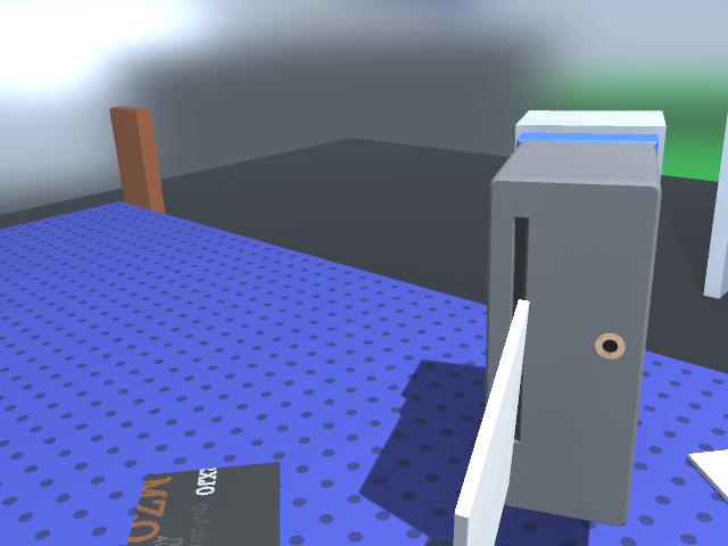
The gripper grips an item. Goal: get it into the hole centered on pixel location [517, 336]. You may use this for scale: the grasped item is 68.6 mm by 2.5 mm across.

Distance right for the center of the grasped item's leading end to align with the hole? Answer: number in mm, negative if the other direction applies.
-4.3

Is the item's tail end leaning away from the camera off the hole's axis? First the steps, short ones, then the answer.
If it were straight, the item would be seen about 31° from end-on
It's seen about 47° from end-on
Its tail end leans 47 - 31 = 16° away from the camera, so its leading end points toward the camera
Answer: yes

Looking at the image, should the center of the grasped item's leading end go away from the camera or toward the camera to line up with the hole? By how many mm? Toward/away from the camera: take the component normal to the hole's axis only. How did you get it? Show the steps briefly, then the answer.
Leading end at (513, 401), hole at (517, 336)
Gap along the axis ≈ 19.7 mm
Pushed straight in, it lands at (523, 367)
Its miss has a component of 27.2 px away from the camera
Scale that way ≈ 3.11 px/mm
Offset = 27.2 / 3.11 = 8.7 mm
Answer: toward, 8.7 mm

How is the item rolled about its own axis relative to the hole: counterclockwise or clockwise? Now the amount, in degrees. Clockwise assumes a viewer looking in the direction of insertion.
clockwise, 5°
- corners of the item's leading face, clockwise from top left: (518, 300), (529, 302), (509, 482), (500, 480)
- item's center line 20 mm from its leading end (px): (497, 459)
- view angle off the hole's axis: 26°
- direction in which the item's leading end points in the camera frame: [0.34, -0.58, 0.74]
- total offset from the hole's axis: 9.8 mm
